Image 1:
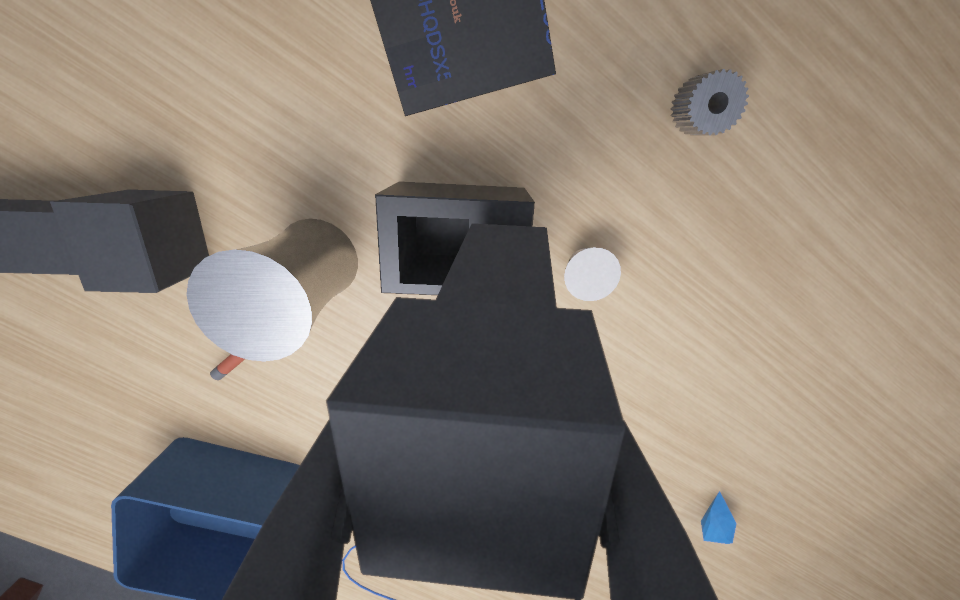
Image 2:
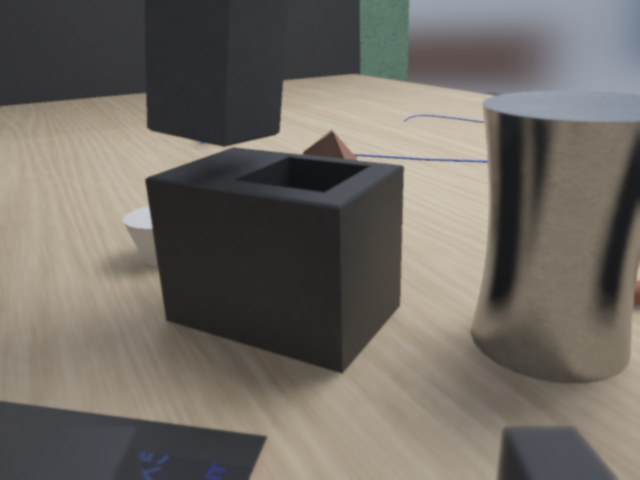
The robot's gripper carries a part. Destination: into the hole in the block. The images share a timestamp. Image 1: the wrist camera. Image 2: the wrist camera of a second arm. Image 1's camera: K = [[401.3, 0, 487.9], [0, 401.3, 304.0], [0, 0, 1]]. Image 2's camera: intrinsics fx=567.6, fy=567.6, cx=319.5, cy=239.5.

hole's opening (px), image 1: (433, 252)
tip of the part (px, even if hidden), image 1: (507, 259)
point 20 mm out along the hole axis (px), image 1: (428, 264)
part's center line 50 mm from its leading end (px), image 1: (500, 306)
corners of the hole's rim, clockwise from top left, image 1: (396, 215), (469, 219), (467, 286), (399, 283)
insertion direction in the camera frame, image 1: [-0.01, -0.39, 0.92]
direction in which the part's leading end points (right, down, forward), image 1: [0.09, -0.45, 0.89]
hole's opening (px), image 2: (304, 172)
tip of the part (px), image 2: (215, 133)
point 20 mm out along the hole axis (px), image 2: (302, 115)
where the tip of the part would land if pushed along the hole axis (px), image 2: (218, 163)
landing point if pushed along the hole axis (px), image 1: (506, 253)
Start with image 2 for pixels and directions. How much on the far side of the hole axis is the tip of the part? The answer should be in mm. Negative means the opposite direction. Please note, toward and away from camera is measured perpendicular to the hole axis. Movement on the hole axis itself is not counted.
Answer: 21
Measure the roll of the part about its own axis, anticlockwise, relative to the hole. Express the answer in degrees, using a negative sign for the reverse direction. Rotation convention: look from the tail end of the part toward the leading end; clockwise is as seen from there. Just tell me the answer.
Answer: 1.0
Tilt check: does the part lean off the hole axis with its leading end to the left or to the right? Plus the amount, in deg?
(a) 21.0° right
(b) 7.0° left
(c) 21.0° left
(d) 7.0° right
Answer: b
